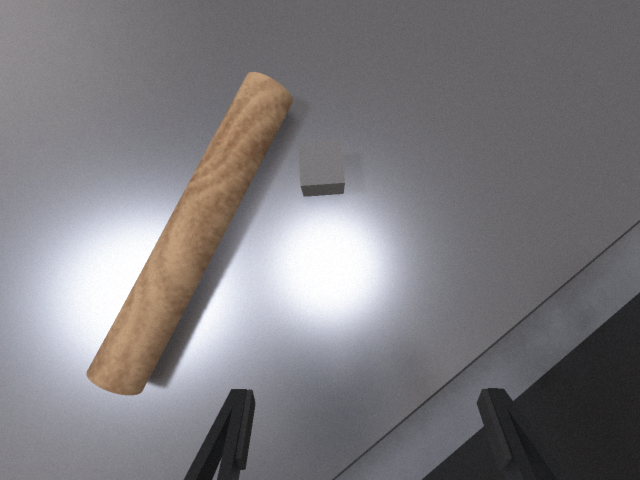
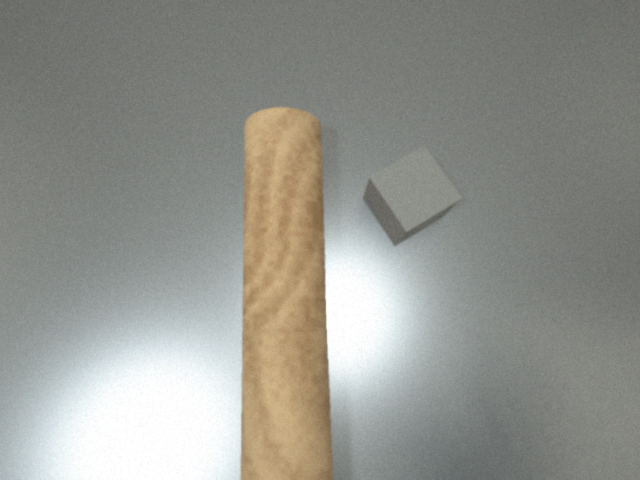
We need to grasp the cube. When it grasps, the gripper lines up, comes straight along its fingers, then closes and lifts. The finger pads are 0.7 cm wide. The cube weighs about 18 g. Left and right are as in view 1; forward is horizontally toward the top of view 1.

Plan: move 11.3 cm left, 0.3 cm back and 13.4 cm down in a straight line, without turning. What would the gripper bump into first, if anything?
The rod
